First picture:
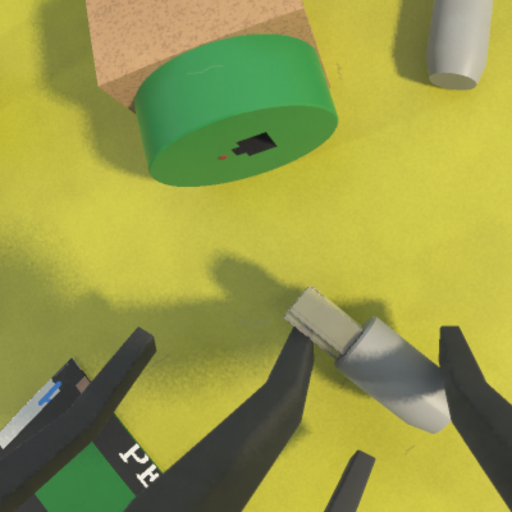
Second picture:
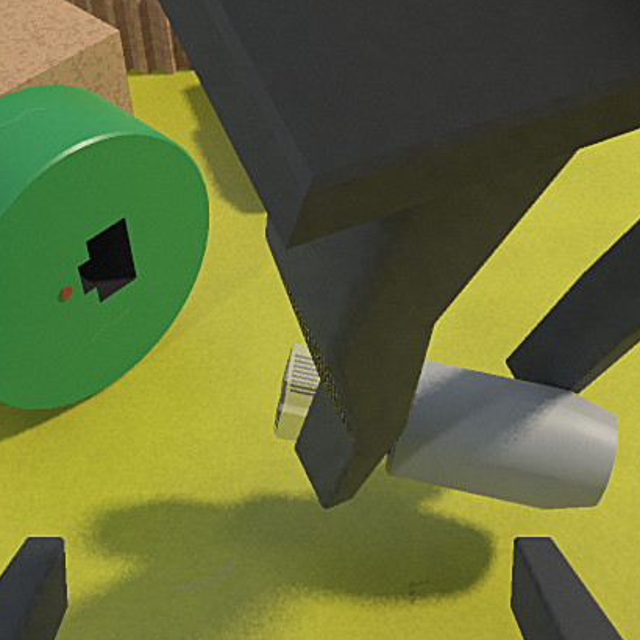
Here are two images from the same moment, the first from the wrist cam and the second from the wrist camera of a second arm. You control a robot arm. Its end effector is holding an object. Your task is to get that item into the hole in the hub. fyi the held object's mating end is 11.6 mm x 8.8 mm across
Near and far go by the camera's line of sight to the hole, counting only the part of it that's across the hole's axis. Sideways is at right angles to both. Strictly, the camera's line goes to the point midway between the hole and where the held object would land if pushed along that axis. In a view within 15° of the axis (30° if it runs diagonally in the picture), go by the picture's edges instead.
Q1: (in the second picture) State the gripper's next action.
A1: Tilt the object's rear end 23 degrees toward the bottom of the picture and 24 degrees toward the viewer, pivoting on its tip. Roll it 4 degrees anticlockwise, as seen from its rear end. Shift the object 1 mm toward the top of the picture. Then push it straight in.
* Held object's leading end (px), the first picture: (299, 296)
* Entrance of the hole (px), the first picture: (257, 144)
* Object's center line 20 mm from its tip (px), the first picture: (371, 354)
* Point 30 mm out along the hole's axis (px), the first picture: (294, 270)
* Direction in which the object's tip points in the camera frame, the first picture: [-0.77, -0.63, 0.00]
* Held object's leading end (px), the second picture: (283, 390)
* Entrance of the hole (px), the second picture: (112, 260)
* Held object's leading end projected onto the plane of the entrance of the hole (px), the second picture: (109, 264)
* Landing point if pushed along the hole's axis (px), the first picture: (255, 145)
